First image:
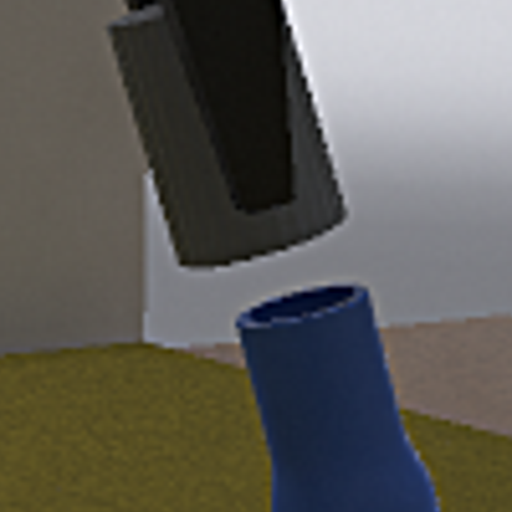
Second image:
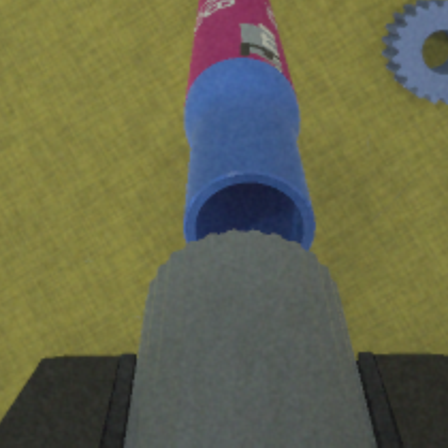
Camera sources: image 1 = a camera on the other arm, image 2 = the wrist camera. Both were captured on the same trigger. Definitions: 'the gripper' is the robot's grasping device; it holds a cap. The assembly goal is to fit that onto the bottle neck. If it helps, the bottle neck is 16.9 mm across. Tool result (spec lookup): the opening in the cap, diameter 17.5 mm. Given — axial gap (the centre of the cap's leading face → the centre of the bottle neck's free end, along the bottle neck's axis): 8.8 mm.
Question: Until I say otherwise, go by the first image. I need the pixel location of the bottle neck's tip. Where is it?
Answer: (301, 304)
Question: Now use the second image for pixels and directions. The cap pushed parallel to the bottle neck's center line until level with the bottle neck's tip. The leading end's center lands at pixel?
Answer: (240, 246)
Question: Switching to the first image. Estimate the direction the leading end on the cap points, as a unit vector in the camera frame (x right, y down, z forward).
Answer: [0.29, 0.96, 0.04]
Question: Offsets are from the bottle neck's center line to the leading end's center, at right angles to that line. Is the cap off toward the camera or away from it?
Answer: away
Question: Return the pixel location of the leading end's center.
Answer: (262, 239)
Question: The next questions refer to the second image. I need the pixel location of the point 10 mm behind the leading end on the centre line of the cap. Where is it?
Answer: (247, 410)
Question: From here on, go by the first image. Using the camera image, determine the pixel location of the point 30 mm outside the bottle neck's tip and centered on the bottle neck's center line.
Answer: (241, 69)
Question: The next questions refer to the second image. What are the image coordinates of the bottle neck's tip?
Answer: (249, 229)
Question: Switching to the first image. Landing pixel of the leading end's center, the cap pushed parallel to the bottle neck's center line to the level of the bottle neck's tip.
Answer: (280, 307)
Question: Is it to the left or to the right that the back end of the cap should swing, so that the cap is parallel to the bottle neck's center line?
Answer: Right
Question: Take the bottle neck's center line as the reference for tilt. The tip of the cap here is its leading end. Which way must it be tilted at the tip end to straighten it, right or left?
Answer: left
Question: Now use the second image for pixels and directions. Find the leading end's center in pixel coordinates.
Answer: (242, 309)
